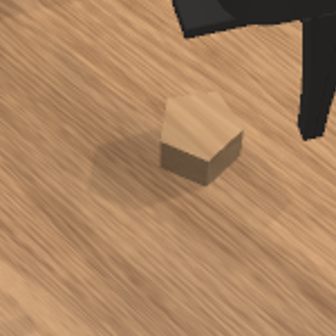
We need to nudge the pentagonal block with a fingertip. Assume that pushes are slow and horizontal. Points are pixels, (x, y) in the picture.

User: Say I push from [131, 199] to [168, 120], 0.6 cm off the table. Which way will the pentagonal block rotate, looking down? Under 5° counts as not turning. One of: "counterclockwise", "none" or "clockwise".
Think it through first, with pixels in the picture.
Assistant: In the picture, it goes mostly up.
The center of mass is at [198, 137]. Projected to the push's height, it's at [198, 143].
The push's line passes left of the center of mass.
Pushing up, left of the center of mass, turns it clockwise.
Answer: clockwise
